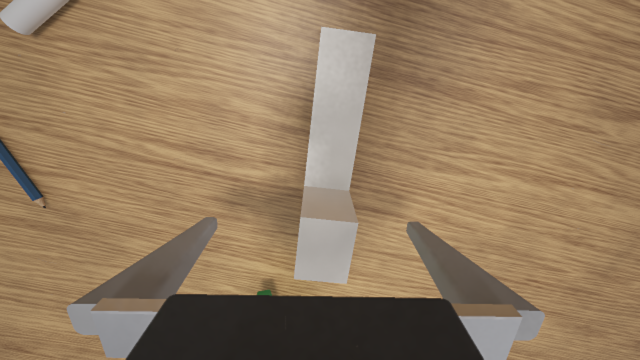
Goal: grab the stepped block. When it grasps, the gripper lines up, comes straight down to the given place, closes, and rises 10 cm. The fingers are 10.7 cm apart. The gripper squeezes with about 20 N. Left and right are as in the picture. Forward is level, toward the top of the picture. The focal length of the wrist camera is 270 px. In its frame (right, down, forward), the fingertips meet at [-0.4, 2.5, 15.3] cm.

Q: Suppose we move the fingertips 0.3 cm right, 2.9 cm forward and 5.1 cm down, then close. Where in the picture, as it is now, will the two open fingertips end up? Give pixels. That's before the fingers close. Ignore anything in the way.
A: [240, 150] and [392, 154]

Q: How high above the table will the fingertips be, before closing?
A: 3.5 cm

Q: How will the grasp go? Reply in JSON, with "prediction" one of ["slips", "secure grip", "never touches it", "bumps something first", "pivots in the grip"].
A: {"prediction": "never touches it"}
